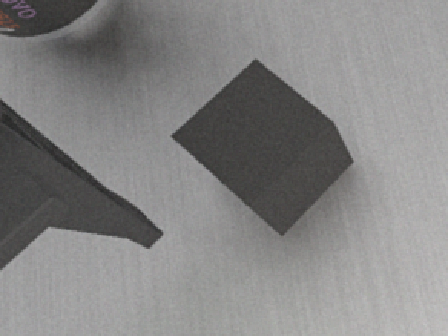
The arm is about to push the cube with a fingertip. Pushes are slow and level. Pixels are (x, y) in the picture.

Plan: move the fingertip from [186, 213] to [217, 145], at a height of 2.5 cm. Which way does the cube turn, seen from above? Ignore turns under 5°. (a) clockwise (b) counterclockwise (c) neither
a

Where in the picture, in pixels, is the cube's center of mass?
[269, 149]

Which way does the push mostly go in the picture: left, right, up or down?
up
